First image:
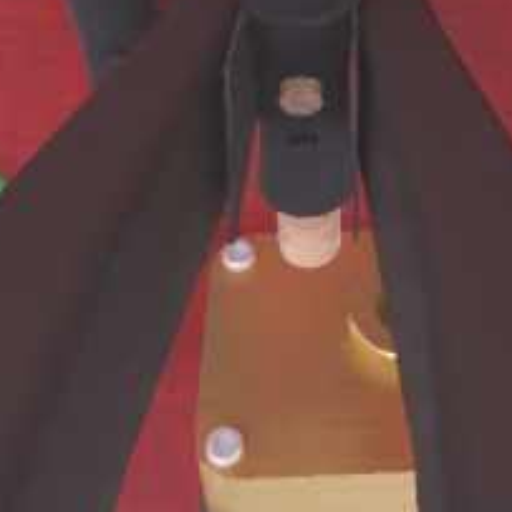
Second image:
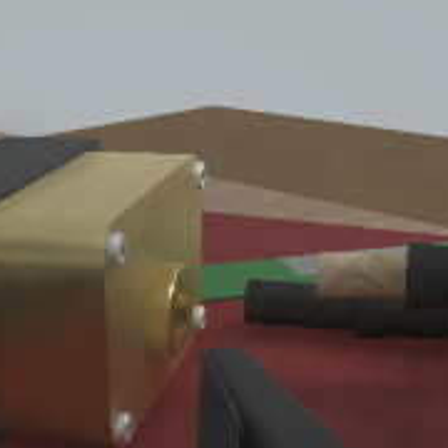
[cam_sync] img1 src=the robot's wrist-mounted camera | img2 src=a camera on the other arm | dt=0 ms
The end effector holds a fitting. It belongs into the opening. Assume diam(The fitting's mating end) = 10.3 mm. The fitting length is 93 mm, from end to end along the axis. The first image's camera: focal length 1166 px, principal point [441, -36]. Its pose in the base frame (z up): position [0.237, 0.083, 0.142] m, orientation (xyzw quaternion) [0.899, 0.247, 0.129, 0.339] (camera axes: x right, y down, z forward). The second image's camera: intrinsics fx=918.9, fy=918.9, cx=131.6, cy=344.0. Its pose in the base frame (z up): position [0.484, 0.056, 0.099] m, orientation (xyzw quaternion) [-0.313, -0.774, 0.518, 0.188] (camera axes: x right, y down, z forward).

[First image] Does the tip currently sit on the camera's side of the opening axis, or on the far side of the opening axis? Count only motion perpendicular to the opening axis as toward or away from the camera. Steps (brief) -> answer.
The first image: tip at [310, 242], opening at [406, 305]
The second image: tip at [319, 274], opening at [181, 310]
Let g be the gap along the axis, d the offset away from the first image's camera, and s the offset to the right in the first image
s ≈ -17.2 mm
In the first image it looks 9.4 mm out along the axis: 0.52 g + 0.85 d + 0.06 s = 9.4
In the second image it looks 31.8 mm out along the axis: 0.97 g + 0.09 d - 0.23 s = 31.8
Solving: g = 29.2 mm, d = -5.6 mm
Answer: camera's side
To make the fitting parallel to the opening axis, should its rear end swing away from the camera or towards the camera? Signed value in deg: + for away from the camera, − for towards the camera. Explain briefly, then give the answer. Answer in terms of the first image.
If it were straight, the fitting would be seen about 34° from end-on
It's seen about 32° from end-on
Its rear end leans 34 - 32 = 2° towards the camera, so its tip points away from the camera
Answer: 2
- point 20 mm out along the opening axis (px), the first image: [409, 244]
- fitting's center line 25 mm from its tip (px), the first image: [306, 154]
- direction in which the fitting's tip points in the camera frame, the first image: [-0.06, 0.71, 0.71]
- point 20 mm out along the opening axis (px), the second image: [267, 317]
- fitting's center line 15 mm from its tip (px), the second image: [385, 275]
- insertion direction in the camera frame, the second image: [-0.95, -0.09, 0.30]
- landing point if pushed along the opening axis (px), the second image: [199, 265]
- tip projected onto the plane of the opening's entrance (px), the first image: [314, 333]
